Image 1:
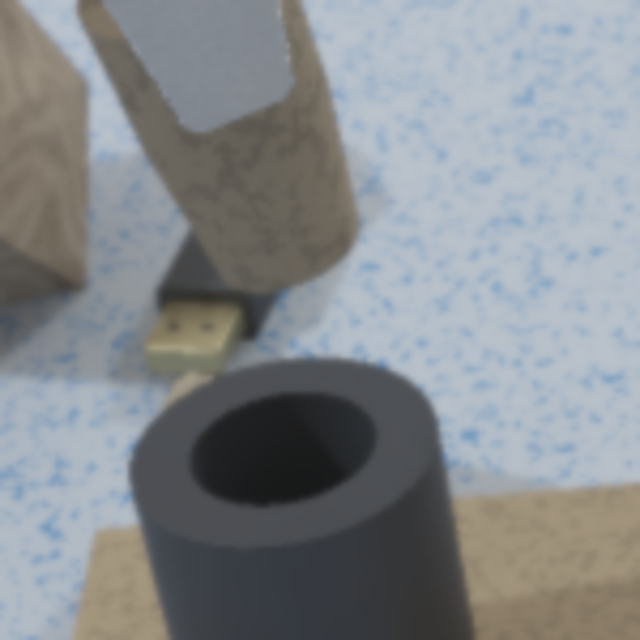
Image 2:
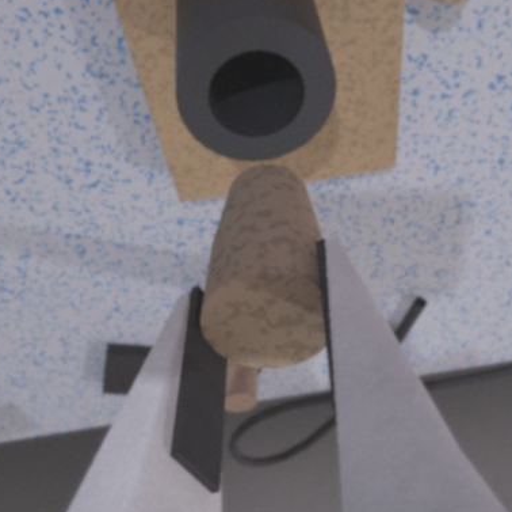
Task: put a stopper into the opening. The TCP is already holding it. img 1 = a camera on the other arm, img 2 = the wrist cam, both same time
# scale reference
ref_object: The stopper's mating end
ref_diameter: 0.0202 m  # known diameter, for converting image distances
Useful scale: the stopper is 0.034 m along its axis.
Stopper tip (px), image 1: [289, 244]
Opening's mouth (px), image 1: [283, 447]
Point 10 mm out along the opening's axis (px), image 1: [267, 374]
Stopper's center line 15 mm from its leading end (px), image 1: [242, 130]
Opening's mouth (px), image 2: [256, 96]
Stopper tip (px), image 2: [267, 199]
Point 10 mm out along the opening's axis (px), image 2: [260, 124]
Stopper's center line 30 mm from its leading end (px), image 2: [268, 305]
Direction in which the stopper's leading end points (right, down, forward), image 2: [0.00, -0.70, 0.72]
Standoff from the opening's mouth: 27 mm
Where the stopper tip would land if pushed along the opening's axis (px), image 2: [256, 118]
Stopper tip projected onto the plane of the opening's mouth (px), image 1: [330, 447]
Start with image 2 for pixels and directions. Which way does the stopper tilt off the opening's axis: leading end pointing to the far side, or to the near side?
Far side
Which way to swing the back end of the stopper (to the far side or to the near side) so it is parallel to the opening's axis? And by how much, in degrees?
Far side, 8°
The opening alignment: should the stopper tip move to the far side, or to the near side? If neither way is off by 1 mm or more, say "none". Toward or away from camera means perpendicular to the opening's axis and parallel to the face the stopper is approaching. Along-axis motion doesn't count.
Near side
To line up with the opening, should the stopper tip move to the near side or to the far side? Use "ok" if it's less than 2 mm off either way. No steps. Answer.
Near side
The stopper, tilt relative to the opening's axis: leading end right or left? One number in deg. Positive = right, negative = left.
+4
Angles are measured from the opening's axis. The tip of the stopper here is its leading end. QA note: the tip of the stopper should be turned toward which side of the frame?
Left
